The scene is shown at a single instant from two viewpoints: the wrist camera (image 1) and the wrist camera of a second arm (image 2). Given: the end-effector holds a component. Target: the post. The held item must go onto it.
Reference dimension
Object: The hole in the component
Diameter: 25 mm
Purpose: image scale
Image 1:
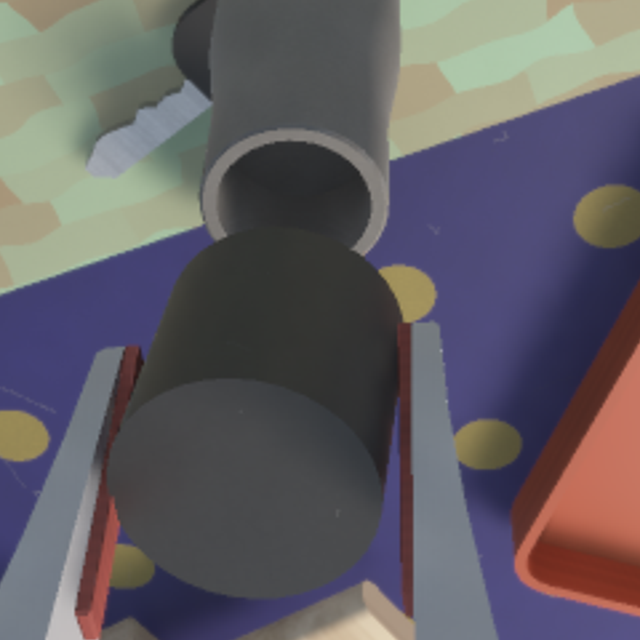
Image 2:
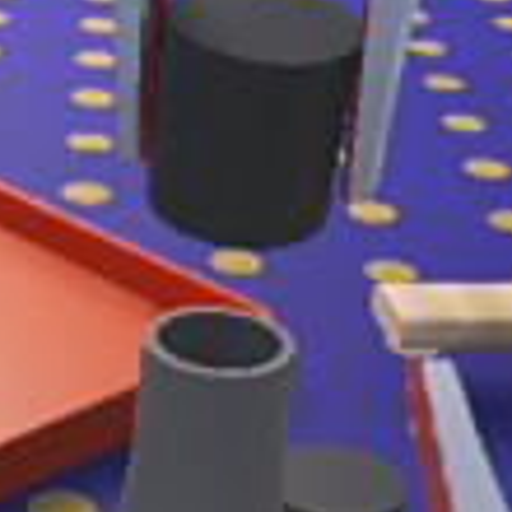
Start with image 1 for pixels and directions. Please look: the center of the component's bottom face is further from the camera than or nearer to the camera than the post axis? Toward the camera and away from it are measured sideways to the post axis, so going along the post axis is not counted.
further

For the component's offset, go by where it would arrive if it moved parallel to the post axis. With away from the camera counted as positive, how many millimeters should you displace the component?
-1.5 mm
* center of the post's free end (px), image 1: (293, 206)
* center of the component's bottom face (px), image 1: (285, 330)
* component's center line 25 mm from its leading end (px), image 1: (251, 463)
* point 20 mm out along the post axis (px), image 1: (286, 304)
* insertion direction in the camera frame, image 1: [0.01, -0.59, 0.80]
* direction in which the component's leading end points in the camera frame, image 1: [0.09, -0.50, 0.86]
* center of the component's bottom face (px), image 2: (236, 201)
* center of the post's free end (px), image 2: (219, 340)
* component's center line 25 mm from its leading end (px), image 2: (260, 50)
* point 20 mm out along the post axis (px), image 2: (231, 222)
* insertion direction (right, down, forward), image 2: [-0.07, 0.90, 0.43]
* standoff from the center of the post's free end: 2.29 cm
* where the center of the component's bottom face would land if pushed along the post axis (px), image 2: (222, 336)
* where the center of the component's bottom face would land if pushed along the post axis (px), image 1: (294, 215)

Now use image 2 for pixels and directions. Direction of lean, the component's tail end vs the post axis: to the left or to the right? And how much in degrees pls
right, 3°

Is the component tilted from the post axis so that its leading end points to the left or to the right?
left
